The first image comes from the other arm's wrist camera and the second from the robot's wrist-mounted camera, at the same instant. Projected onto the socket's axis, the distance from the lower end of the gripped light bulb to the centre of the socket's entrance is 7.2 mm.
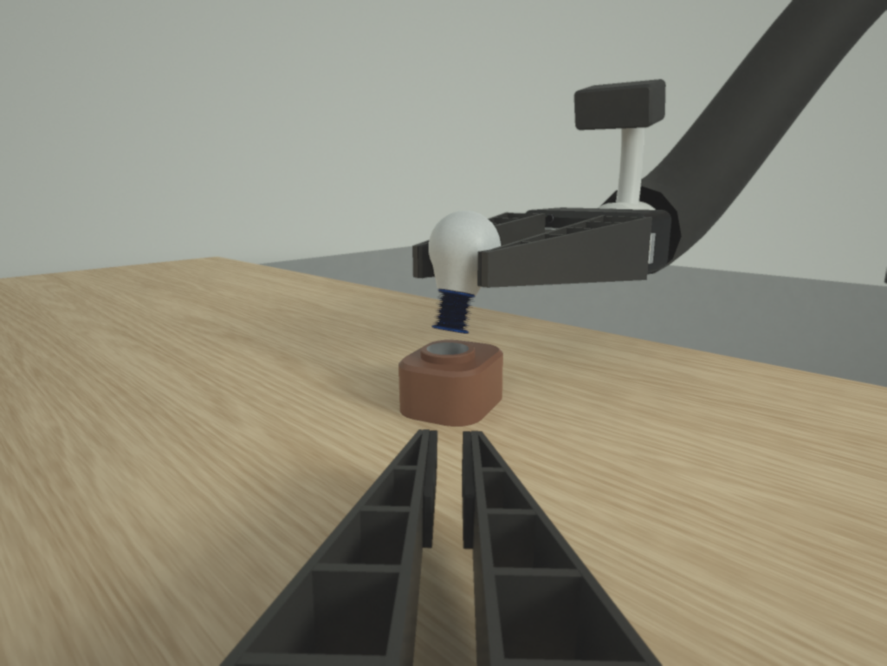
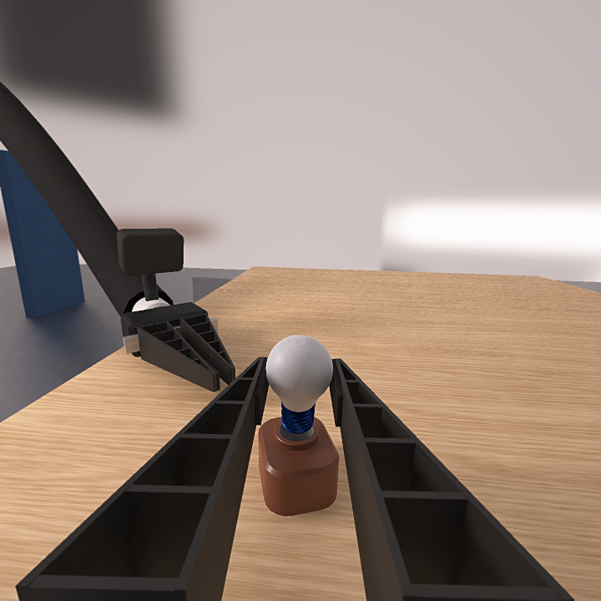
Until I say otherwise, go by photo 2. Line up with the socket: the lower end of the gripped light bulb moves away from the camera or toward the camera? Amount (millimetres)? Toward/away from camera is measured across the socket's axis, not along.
Away, 2.3 mm
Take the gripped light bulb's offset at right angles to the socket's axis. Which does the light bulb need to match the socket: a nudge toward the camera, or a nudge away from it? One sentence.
It needs a nudge away from the camera.
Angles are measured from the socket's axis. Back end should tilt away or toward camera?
away
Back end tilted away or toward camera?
toward
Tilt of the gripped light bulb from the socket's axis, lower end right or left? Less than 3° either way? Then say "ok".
ok
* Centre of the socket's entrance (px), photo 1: [447, 348]
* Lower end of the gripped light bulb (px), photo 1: [450, 330]
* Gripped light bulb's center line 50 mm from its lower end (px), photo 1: [470, 215]
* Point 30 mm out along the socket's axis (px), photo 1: [447, 278]
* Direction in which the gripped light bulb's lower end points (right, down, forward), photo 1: [-0.17, 0.98, 0.03]
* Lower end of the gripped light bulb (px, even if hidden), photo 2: [297, 420]
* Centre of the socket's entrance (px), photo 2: [296, 429]
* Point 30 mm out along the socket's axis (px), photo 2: [297, 378]
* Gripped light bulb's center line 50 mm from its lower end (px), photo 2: [300, 344]
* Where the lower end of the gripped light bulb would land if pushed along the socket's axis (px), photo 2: [297, 432]
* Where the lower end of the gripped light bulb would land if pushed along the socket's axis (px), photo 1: [450, 346]
